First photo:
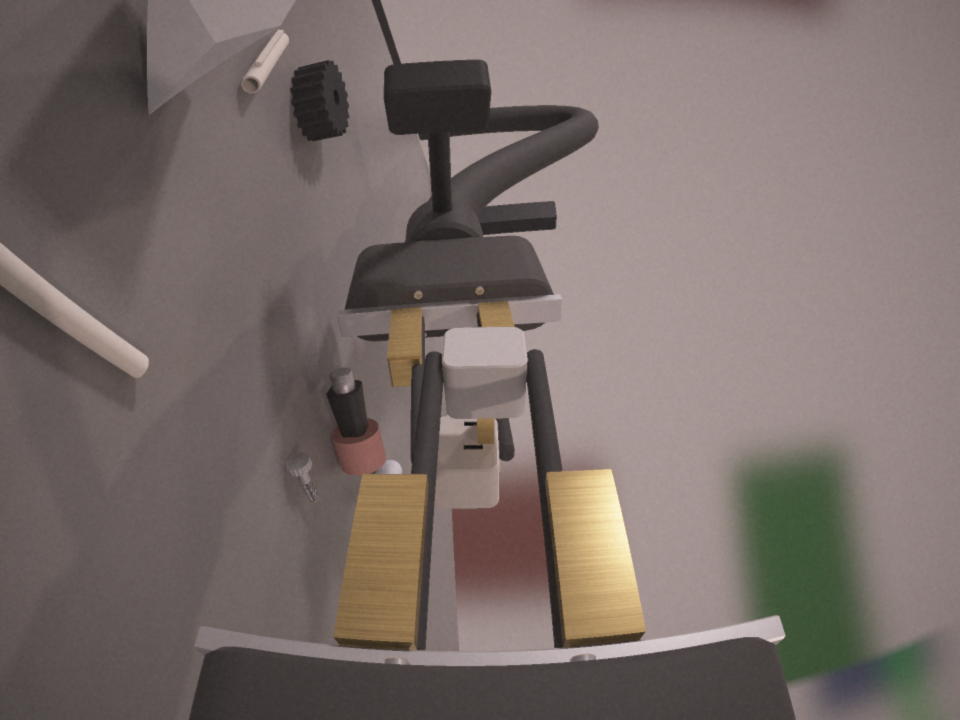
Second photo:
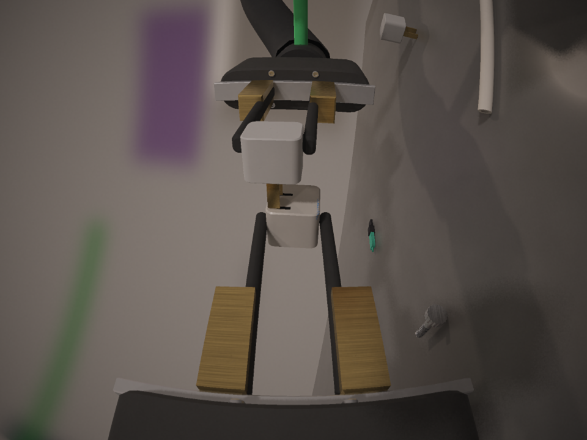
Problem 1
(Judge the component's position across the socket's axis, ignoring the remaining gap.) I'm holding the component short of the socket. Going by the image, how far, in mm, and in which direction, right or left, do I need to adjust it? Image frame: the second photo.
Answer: 5.1 mm, right
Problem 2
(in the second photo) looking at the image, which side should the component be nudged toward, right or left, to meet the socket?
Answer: right
